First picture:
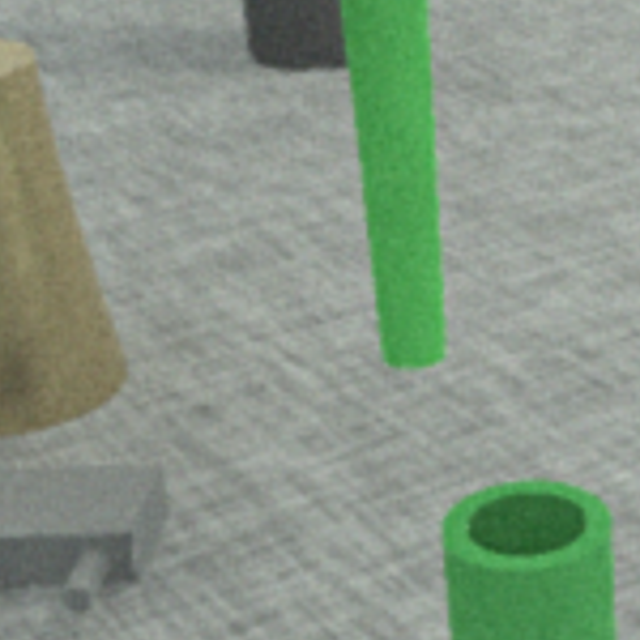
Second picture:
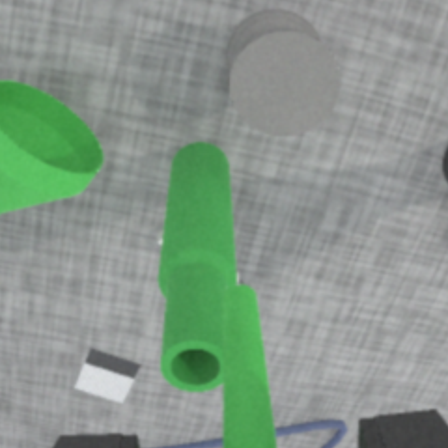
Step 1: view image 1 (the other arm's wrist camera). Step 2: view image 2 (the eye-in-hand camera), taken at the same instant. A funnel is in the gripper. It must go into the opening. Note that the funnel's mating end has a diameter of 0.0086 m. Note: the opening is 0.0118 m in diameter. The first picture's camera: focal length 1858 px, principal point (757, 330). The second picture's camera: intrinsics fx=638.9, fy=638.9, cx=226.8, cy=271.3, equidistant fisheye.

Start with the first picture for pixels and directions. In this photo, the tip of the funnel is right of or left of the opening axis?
left

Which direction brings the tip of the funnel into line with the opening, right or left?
right

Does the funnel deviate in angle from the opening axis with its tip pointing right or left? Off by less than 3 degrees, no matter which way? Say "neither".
neither

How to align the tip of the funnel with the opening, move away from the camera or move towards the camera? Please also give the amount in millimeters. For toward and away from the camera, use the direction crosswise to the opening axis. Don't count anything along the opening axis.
25 mm towards

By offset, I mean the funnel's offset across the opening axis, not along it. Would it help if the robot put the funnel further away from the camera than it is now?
No
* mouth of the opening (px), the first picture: (526, 523)
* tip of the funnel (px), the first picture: (414, 354)
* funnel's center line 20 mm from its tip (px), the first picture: (399, 180)
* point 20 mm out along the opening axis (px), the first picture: (516, 339)
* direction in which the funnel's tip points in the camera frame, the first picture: [-0.01, 0.90, 0.44]
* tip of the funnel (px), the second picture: (239, 298)
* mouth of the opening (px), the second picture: (195, 367)
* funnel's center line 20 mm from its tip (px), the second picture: (244, 365)
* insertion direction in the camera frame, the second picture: [-0.02, -0.56, 0.83]
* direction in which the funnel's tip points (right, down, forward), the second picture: [-0.02, -0.56, 0.83]
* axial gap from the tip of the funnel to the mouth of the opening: 7 mm
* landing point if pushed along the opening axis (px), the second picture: (238, 279)
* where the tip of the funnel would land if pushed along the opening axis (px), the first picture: (419, 410)
